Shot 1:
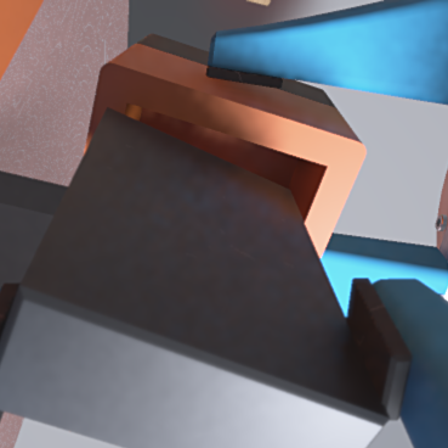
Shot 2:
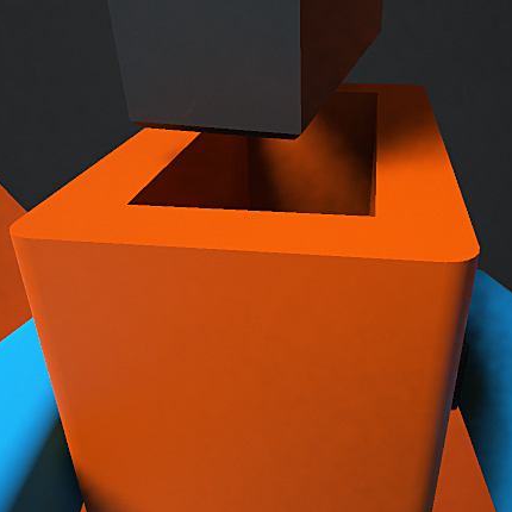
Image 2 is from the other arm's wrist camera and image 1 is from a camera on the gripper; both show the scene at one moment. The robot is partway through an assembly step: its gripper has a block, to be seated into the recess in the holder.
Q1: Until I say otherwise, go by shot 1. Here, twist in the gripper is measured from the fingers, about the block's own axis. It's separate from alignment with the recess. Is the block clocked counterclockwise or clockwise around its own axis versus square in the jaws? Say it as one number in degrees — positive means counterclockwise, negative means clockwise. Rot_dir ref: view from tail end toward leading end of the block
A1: -25
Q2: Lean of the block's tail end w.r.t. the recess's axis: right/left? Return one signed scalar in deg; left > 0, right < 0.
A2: -5
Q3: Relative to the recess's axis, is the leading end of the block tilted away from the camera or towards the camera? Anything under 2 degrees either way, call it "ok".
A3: ok
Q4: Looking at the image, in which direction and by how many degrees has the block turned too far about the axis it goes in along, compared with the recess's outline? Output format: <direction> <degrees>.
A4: clockwise 9
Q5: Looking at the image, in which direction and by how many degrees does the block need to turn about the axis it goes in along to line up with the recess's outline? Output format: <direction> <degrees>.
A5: counterclockwise 9
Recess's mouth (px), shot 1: (216,176)
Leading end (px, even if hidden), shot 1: (187,181)
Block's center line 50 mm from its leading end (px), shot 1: (188,314)
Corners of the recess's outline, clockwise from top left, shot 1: (126,102), (328,166), (296,243), (108,186)
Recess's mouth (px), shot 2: (288,132)
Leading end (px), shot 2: (283,73)
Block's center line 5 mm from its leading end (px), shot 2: (282,23)
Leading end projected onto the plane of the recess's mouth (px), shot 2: (284,118)
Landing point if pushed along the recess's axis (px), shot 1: (188,174)
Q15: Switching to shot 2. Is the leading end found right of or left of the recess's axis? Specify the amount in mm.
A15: Left, 0.5 mm
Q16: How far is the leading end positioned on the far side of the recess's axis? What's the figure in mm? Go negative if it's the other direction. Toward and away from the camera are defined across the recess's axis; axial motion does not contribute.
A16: 5.8
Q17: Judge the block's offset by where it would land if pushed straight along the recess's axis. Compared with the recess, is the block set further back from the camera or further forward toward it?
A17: Further back
